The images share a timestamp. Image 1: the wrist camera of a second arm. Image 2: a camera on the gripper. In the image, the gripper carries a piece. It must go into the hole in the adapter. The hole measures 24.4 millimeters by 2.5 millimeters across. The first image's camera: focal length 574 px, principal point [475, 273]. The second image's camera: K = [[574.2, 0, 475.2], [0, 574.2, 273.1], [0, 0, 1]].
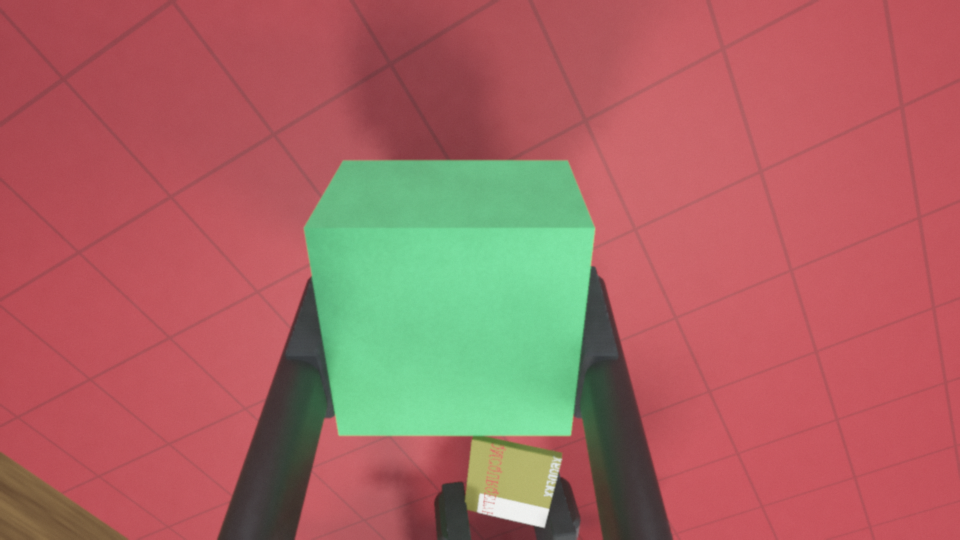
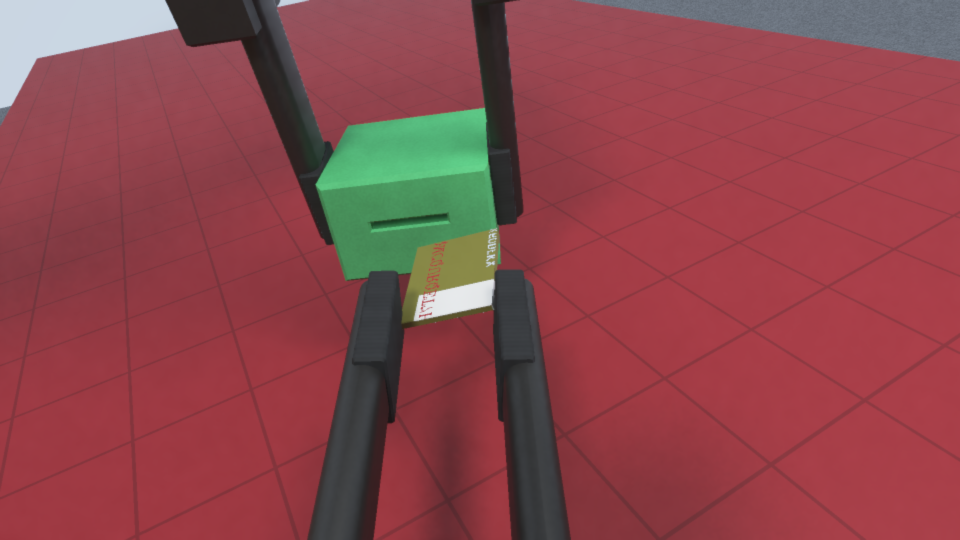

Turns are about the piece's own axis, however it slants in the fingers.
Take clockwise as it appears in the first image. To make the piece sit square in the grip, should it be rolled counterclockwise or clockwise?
Counterclockwise

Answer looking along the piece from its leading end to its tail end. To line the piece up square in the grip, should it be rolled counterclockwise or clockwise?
Counterclockwise
